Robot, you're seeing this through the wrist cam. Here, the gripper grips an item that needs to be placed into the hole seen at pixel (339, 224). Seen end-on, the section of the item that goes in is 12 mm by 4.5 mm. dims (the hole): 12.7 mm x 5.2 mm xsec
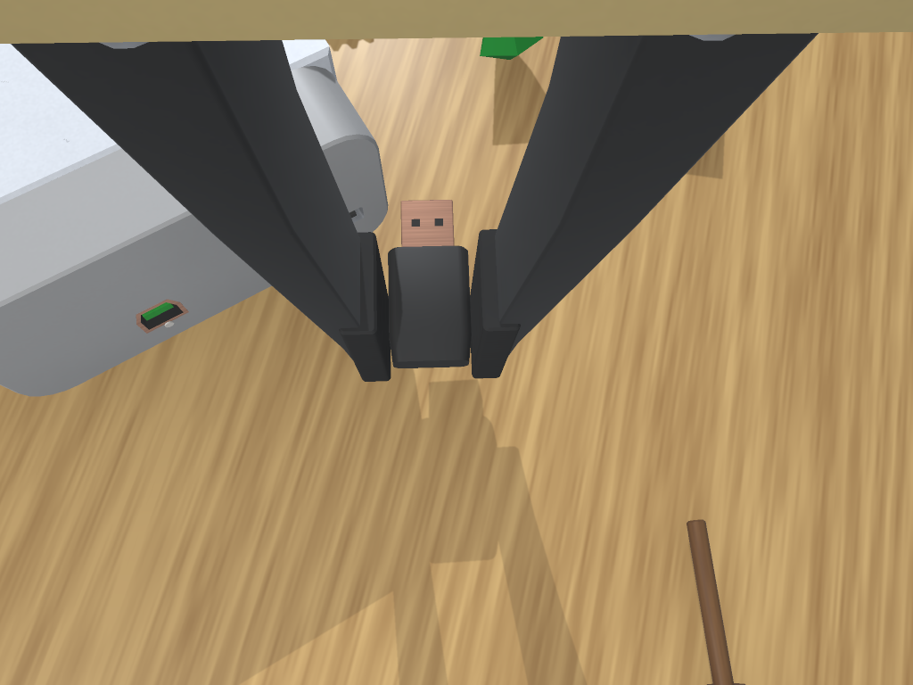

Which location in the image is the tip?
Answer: (426, 203)

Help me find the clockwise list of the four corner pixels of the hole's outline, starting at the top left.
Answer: (312, 231), (362, 206), (364, 217), (316, 241)

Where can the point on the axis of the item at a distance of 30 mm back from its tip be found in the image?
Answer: (430, 327)

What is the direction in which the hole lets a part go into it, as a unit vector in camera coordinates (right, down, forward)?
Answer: [-0.51, -0.82, 0.28]

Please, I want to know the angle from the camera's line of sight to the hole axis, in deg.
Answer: 61°

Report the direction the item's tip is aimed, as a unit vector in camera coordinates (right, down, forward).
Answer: [-0.04, -0.97, 0.25]

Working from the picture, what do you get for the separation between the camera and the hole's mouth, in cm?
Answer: 17.5 cm

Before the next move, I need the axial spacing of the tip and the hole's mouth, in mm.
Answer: 5.1 mm

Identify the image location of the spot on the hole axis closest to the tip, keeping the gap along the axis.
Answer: (349, 241)

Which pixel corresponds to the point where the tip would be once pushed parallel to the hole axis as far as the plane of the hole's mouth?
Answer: (416, 187)

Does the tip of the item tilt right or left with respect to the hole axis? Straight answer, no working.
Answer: right

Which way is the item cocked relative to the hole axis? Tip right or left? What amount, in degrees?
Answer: right, 29°

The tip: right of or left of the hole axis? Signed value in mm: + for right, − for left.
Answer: +19.7

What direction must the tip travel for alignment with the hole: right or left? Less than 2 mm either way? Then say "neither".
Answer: left

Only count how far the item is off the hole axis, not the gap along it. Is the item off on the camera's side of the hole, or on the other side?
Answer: the other side

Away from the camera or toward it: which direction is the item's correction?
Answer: Toward the camera.

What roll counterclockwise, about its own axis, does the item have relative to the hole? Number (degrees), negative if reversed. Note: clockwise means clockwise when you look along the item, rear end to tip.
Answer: 0
